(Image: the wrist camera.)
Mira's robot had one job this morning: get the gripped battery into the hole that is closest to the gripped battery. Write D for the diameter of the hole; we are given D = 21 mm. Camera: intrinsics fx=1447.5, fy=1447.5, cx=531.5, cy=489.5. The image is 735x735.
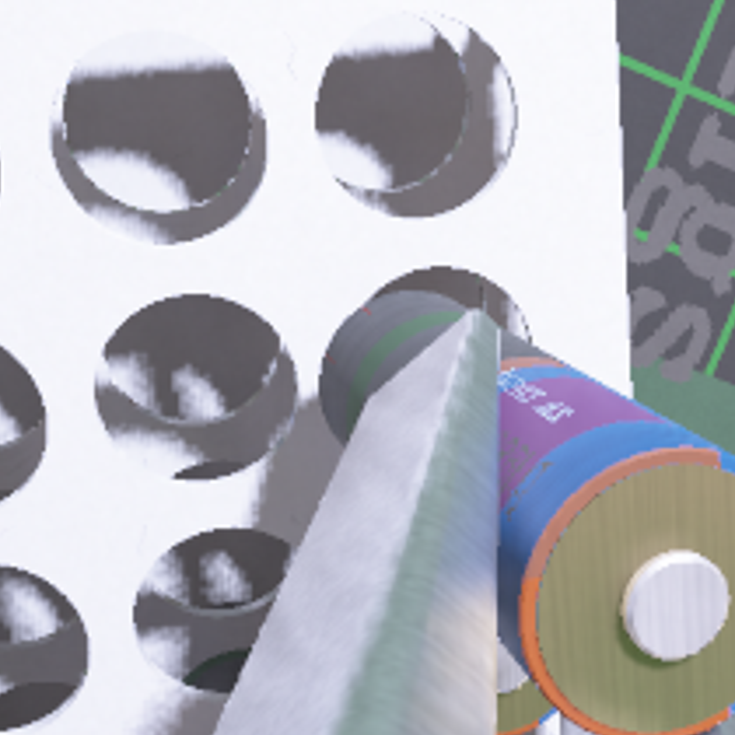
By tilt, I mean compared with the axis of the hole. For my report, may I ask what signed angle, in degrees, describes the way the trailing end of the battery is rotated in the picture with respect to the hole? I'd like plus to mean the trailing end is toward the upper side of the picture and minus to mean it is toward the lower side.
+3°
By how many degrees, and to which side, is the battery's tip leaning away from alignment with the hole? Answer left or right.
4 degrees, left
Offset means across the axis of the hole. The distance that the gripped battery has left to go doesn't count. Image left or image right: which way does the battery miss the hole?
Image left
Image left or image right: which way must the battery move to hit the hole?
Image right
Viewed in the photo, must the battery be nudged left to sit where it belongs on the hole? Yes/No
No
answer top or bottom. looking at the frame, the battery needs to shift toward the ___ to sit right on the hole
bottom
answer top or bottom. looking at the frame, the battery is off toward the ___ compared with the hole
top
